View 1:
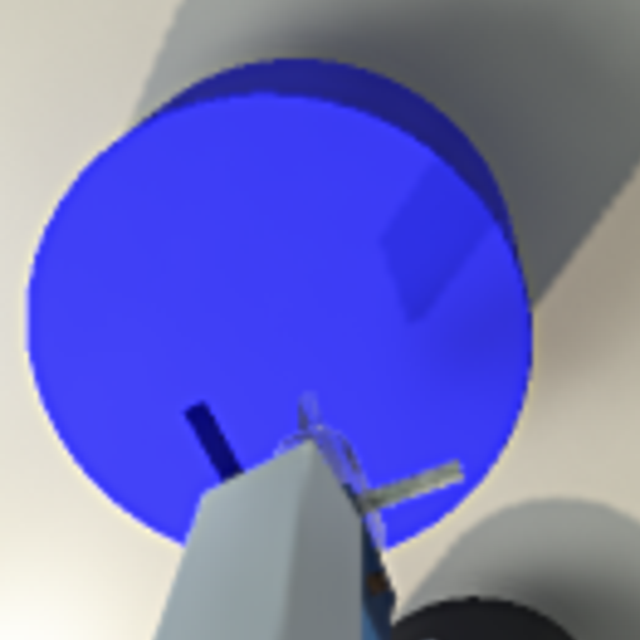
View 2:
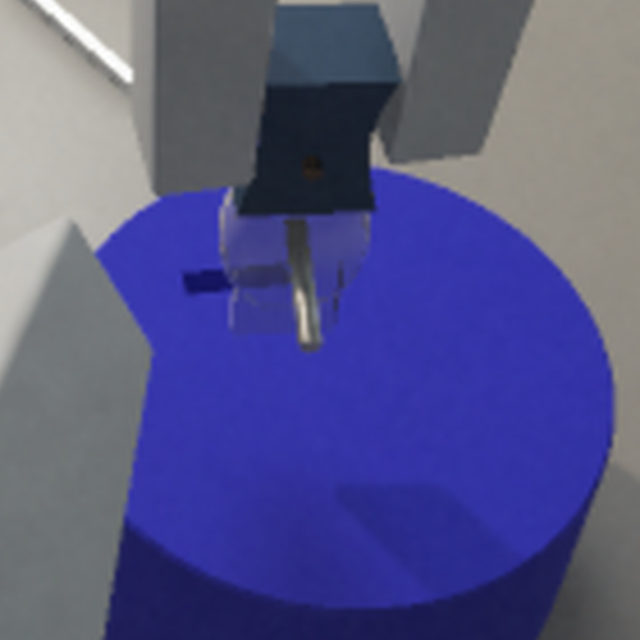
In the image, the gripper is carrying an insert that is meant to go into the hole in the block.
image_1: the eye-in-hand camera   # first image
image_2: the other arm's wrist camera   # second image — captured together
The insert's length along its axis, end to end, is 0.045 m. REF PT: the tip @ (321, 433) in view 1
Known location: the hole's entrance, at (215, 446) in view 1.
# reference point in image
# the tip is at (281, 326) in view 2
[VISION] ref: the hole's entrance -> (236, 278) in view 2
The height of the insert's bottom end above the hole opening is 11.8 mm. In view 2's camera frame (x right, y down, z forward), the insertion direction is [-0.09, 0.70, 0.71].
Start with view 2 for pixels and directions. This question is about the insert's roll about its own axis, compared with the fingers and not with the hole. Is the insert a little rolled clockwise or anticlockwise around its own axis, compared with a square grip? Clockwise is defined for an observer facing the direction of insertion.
clockwise
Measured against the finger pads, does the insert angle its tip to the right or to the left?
right
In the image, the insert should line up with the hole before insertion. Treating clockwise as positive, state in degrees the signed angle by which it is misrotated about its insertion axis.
+5.5°
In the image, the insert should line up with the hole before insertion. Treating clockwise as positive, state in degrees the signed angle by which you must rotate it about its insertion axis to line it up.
-5.5°
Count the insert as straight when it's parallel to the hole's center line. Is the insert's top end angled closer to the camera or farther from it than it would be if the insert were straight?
It's angled closer to the camera.
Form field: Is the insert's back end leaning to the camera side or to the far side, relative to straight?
The back end leans 6.6° to the camera side.
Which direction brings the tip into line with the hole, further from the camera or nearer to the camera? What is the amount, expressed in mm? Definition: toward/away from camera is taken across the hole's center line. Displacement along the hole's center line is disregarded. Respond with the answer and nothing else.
16 mm further
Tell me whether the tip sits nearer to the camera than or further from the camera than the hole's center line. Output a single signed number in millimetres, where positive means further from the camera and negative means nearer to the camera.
-16
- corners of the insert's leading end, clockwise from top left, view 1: (298, 397), (313, 392), (344, 468), (330, 473)
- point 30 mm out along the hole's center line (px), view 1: (163, 579)
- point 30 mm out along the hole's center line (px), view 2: (257, 91)
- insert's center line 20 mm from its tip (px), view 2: (296, 214)
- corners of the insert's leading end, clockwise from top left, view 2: (232, 321), (329, 316), (331, 331), (233, 335)
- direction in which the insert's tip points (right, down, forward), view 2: [-0.07, 0.62, 0.78]
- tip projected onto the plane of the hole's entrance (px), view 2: (271, 393)
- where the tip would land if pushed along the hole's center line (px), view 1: (330, 391)
